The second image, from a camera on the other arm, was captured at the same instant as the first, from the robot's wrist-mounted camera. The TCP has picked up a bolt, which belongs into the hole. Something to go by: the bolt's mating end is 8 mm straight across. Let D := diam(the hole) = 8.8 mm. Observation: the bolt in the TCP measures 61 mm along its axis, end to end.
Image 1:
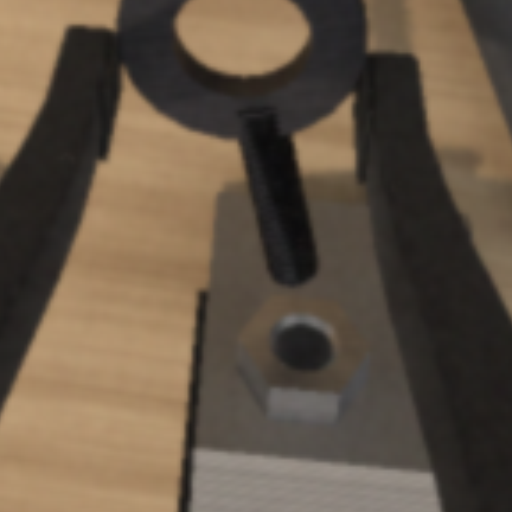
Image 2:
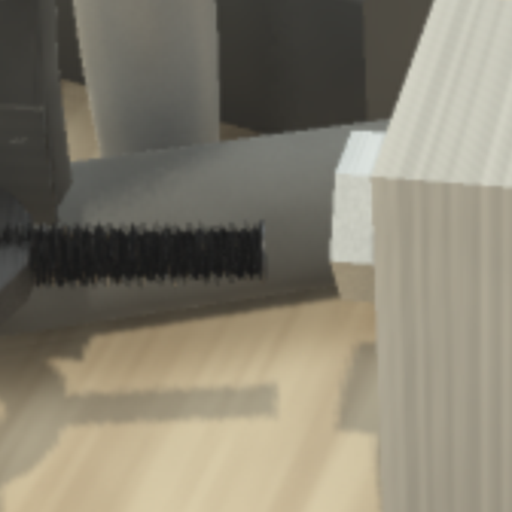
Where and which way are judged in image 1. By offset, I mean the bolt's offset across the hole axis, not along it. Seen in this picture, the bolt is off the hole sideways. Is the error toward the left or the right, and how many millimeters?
Toward the left, 2.6 mm

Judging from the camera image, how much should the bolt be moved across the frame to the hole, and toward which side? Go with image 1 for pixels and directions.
2.6 mm toward the right

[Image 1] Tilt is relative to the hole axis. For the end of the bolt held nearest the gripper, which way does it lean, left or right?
left

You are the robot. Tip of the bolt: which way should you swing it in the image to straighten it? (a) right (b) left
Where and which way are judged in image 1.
b

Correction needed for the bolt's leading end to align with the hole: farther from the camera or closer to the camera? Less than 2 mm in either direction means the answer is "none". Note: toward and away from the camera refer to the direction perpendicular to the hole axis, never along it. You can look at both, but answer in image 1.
closer

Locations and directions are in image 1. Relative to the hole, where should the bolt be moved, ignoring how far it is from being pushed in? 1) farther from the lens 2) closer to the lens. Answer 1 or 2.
2

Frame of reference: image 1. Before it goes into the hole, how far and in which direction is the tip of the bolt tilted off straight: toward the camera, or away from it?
4° away from the camera

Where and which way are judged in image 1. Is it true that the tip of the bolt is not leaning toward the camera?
Yes
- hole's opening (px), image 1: (304, 342)
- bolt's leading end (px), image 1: (294, 267)
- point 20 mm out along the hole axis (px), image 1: (314, 235)
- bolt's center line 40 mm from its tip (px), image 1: (246, 51)
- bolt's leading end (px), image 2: (265, 252)
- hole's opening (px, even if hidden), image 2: (346, 215)
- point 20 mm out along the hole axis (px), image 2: (178, 202)
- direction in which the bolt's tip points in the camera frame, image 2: [0.98, -0.02, 0.17]
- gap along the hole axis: 9.4 mm
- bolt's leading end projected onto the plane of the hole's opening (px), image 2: (344, 258)
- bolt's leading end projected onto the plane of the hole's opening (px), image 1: (289, 316)

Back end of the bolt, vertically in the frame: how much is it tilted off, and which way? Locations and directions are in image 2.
5°, down

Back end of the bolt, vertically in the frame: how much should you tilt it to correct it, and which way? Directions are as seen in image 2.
5°, up
